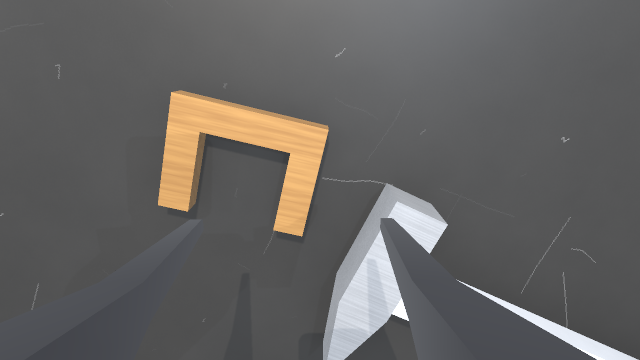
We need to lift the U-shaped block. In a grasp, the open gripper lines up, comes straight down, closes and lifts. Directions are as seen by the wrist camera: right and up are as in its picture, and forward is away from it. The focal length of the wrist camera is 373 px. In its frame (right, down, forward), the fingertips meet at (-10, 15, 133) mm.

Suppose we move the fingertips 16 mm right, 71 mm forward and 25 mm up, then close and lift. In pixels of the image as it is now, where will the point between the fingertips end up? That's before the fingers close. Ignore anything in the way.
(330, 163)

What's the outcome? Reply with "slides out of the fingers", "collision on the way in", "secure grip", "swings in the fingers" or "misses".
secure grip

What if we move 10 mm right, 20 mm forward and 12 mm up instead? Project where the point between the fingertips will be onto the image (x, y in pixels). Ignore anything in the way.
(320, 188)

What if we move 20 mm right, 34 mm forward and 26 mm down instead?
(342, 273)

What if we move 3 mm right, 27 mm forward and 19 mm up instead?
(302, 171)
